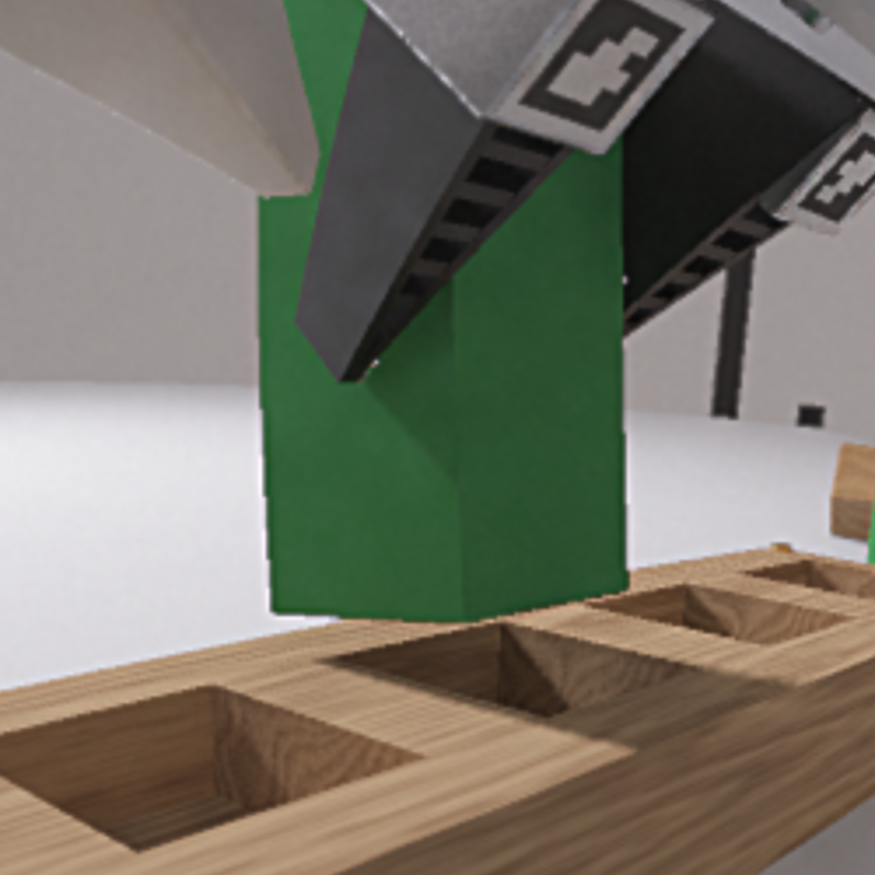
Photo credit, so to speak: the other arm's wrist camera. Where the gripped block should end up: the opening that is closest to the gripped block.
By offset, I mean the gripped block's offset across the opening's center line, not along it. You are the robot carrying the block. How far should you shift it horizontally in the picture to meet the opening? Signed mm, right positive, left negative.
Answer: +8.8 mm

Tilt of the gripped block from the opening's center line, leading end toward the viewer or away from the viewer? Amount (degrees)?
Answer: 5 degrees toward

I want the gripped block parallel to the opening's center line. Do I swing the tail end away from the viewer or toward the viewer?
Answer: Toward

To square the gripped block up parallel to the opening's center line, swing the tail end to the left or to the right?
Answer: Right
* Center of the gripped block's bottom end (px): (451, 603)
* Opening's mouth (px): (520, 662)
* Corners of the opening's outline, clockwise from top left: (330, 656), (501, 620), (703, 667), (546, 718)
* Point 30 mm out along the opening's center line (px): (539, 412)
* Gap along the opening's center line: 6.5 mm
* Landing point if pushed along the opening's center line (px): (448, 656)
